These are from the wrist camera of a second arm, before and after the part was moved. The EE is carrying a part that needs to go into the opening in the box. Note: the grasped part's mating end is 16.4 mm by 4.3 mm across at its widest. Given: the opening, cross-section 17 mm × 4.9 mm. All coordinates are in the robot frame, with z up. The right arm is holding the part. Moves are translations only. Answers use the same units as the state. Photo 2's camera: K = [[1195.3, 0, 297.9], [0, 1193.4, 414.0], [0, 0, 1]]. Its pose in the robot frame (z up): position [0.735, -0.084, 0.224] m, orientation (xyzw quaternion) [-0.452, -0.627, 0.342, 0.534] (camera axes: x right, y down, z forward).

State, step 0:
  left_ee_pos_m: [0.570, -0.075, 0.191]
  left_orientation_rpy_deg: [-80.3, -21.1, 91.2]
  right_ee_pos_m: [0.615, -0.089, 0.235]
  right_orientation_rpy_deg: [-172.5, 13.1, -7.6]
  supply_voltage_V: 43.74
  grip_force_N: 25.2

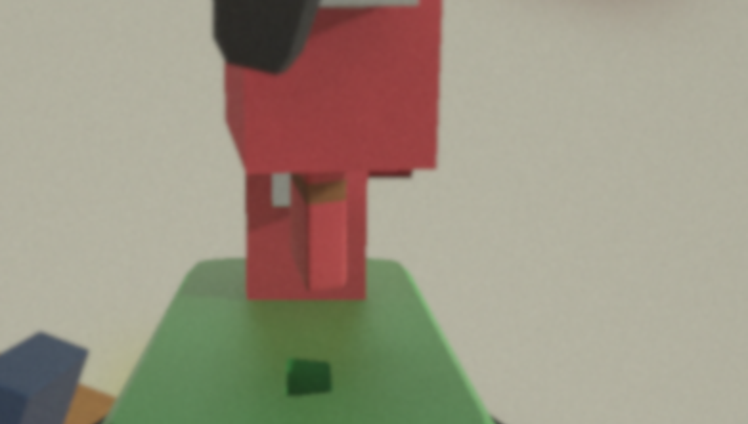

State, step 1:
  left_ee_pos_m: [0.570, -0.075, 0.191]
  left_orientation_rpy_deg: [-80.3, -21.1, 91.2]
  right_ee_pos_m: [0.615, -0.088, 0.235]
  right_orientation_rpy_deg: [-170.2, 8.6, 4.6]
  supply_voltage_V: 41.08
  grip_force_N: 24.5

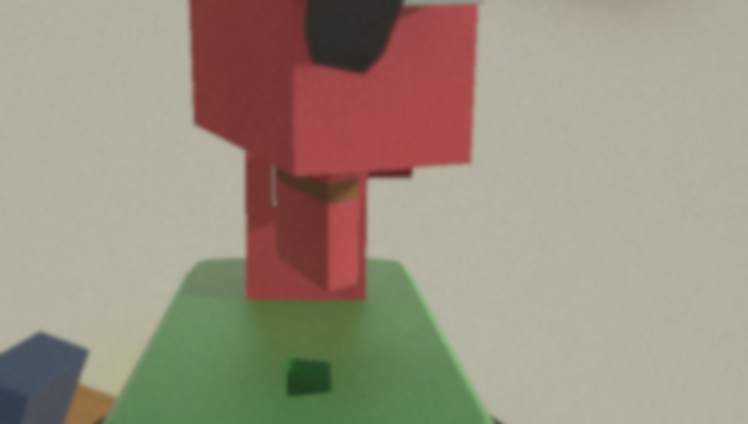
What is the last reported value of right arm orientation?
[-170.2, 8.6, 4.6]
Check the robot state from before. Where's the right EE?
[0.615, -0.088, 0.235]
